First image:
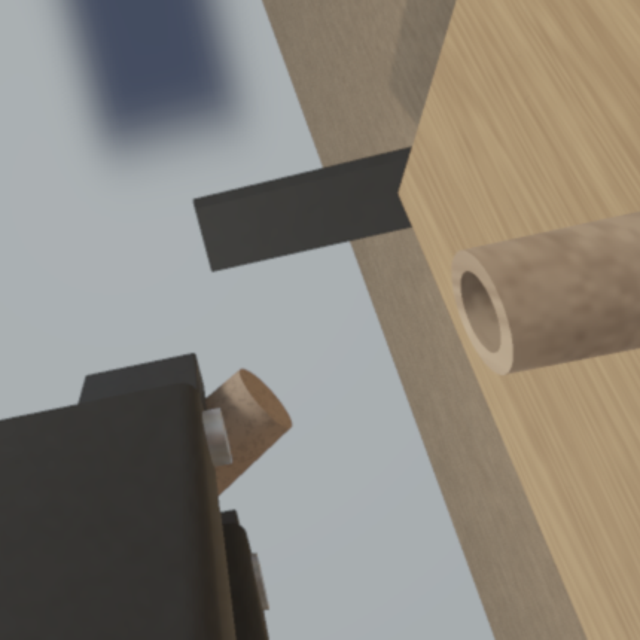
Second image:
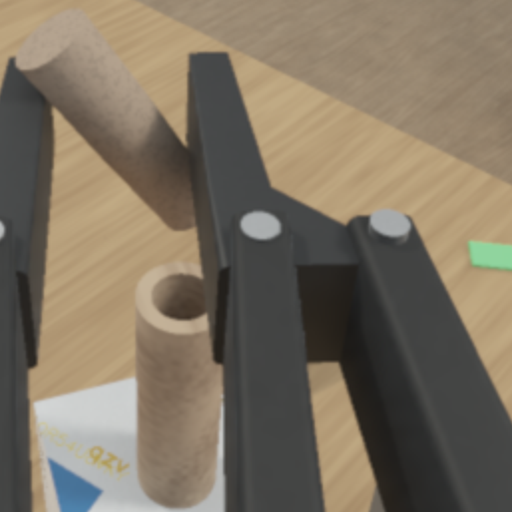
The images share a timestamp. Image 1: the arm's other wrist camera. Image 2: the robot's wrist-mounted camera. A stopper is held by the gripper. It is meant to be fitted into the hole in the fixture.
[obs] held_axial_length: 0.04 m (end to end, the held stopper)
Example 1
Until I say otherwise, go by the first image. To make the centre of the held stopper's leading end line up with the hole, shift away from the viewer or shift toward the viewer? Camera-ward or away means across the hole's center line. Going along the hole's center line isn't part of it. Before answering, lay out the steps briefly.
The first image: tip at (265, 397), hole at (479, 311)
The second image: tip at (191, 206), hole at (182, 296)
Let g be the gap along the axis, d the offset away from the first image's camera, and s the offset downward in the first image
s ≈ 5.9 mm
In the first image it looks 29.9 mm out along the axis: 0.95 g + 0.32 d - 0.01 s = 29.9
In the second image it looks 0.9 mm across the axis (right is positive): -0.58 d - 0.82 s = 0.9
Solving: g = 34.9 mm, d = -9.9 mm
Answer: away
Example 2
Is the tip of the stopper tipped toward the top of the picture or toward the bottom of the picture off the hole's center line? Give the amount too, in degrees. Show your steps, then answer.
Tip at (265, 397)
10 mm back along its center line: (216, 441)
If it were straight, that would be at (197, 411)
The difference has a component of 34.5 px toward the bottom of the picture
At about 7.31 px/mm, that's 34.5 / 7.31 = 4.7 mm
Its rear end leans asin(4.7 / 10) = 28° that way, so its tip points toward the top of the picture
Answer: up, 28°
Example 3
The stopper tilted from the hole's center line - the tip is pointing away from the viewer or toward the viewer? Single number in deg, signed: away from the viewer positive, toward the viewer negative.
-18
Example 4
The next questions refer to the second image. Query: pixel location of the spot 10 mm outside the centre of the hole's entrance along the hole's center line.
(183, 261)
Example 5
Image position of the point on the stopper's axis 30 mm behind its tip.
(88, 84)
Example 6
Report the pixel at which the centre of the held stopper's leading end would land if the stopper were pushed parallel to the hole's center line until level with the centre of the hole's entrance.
(185, 342)
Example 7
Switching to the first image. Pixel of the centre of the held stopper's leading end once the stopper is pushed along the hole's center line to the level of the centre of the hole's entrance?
(519, 347)
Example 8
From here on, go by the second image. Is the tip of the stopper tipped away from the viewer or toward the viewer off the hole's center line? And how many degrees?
away, 4°
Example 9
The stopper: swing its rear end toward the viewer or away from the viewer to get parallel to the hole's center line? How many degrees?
away, 4°
